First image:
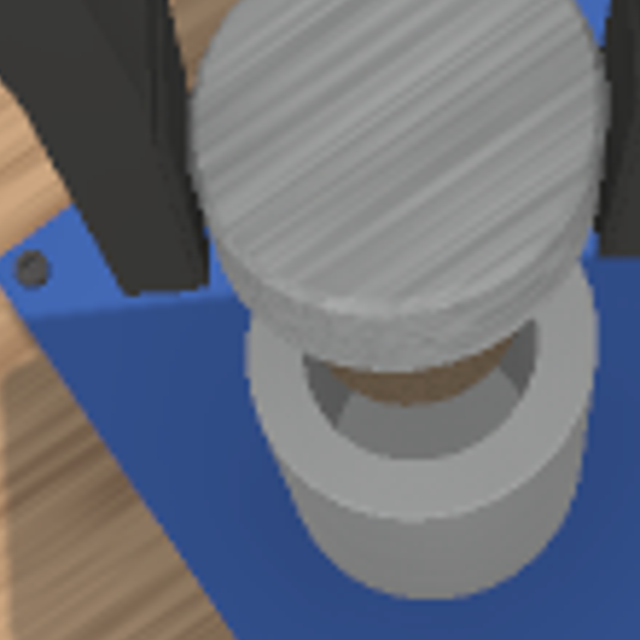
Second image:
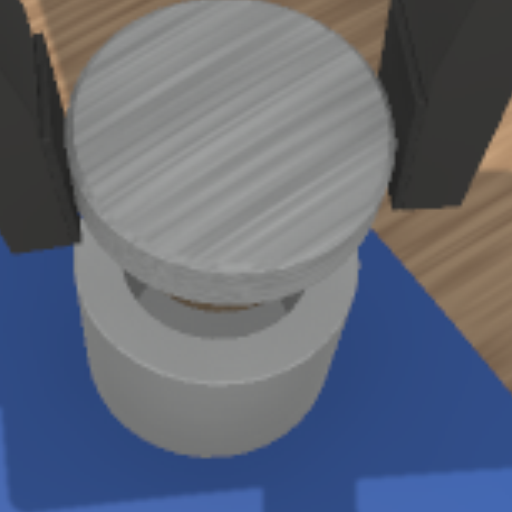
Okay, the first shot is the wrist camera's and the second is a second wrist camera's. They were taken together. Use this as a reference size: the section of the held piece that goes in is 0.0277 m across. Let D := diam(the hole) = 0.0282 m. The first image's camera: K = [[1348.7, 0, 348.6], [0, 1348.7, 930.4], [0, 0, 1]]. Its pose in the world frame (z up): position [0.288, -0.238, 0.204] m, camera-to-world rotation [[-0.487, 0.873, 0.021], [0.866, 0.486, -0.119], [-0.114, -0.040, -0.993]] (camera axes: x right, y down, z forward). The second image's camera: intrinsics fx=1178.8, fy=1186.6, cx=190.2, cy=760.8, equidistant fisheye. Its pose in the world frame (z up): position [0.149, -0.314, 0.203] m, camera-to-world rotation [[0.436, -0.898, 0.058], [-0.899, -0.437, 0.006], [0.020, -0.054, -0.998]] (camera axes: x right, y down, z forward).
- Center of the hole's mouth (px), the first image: (419, 344)
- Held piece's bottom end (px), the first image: (414, 303)
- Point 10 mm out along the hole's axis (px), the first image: (413, 302)
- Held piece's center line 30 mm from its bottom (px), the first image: (393, 120)
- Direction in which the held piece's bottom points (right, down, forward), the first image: [0.11, 0.10, 0.99]
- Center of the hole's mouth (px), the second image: (216, 253)
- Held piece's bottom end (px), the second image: (220, 233)
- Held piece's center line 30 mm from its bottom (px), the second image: (231, 128)
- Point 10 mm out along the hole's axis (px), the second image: (219, 220)
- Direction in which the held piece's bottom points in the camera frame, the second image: [-0.02, -0.01, 1.00]
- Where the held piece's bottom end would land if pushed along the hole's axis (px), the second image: (217, 258)
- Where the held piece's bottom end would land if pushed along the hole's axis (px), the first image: (418, 337)
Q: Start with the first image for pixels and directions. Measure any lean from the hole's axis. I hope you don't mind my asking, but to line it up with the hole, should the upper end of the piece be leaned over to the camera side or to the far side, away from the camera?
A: Camera side
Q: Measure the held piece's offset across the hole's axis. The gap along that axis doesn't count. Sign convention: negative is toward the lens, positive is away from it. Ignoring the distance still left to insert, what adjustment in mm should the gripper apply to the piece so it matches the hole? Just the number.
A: -1
